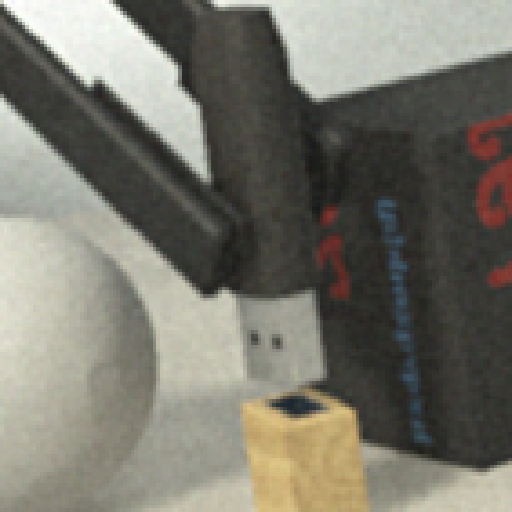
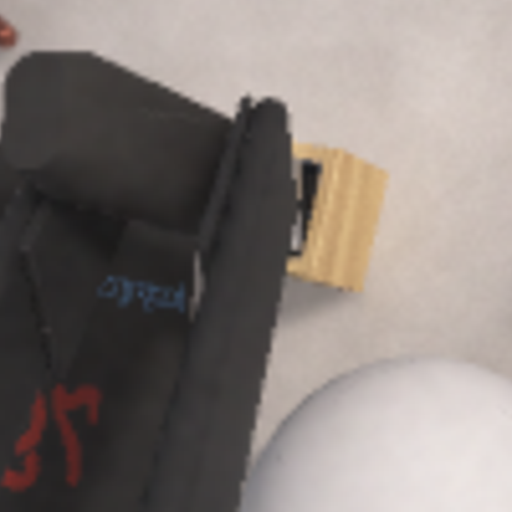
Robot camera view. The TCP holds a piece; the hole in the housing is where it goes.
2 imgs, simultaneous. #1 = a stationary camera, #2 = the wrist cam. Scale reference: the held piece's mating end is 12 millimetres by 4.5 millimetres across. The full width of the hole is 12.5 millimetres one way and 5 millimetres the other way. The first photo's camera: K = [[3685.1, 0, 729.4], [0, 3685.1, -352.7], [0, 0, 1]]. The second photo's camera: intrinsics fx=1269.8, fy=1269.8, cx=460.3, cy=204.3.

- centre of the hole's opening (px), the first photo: [296, 406]
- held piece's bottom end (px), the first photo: [286, 378]
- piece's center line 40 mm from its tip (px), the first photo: [243, 77]
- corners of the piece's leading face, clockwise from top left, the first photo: [246, 378], [274, 369], [326, 378], [298, 388]
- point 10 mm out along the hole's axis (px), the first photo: [286, 331]
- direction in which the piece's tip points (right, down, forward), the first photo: [0.13, 0.99, 0.06]
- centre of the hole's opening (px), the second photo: [294, 207]
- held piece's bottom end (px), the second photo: [285, 205]
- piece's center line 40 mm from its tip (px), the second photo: [91, 132]
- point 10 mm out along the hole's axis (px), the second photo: [256, 193]
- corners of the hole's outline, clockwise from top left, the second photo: [288, 158], [321, 164], [299, 257], [266, 251]
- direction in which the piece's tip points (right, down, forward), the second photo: [0.35, 0.18, 0.92]
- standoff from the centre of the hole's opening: 3.8 mm
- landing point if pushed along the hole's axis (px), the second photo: [299, 210]
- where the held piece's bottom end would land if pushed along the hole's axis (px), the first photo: [290, 407]

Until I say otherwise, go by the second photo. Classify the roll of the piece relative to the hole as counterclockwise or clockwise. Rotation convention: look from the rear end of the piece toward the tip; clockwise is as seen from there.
counterclockwise

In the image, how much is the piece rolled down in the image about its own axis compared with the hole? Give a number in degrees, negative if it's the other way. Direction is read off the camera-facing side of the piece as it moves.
-15.4

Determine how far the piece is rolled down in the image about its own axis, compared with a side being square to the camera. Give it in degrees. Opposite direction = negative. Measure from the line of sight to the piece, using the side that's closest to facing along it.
-24.4

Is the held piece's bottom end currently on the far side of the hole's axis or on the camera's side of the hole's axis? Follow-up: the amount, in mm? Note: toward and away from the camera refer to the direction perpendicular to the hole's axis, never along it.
camera's side, 0.8 mm

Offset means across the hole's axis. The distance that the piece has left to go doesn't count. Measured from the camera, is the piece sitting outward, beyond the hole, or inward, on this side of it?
Inward
